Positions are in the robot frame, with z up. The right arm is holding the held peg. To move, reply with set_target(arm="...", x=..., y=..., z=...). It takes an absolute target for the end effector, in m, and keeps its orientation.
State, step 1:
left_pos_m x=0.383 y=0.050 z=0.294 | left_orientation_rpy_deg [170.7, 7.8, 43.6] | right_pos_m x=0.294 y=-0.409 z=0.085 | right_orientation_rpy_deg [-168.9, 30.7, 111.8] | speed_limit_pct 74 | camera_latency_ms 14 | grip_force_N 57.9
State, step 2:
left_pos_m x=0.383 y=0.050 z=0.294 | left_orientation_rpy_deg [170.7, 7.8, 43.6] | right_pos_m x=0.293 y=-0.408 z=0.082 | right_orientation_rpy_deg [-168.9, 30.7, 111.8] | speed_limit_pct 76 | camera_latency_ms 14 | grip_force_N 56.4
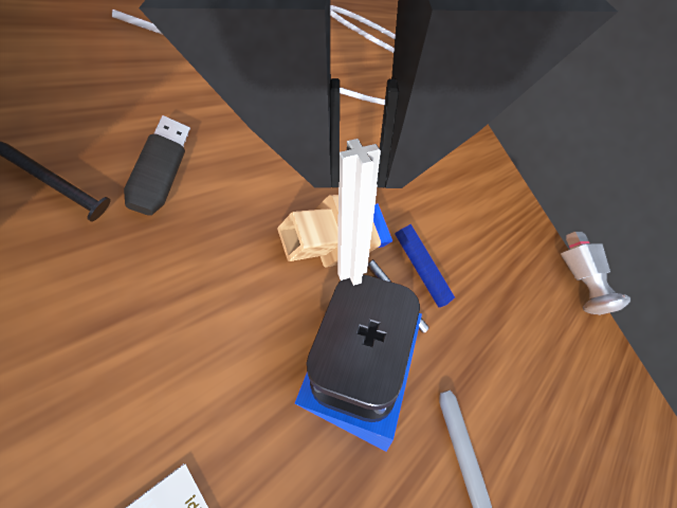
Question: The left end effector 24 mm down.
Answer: set_target(arm="left", x=0.383, y=0.050, z=0.270)
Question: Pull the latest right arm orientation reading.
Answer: [-168.9, 30.7, 111.8]
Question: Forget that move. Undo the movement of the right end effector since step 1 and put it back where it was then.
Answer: set_target(arm="right", x=0.294, y=-0.409, z=0.085)
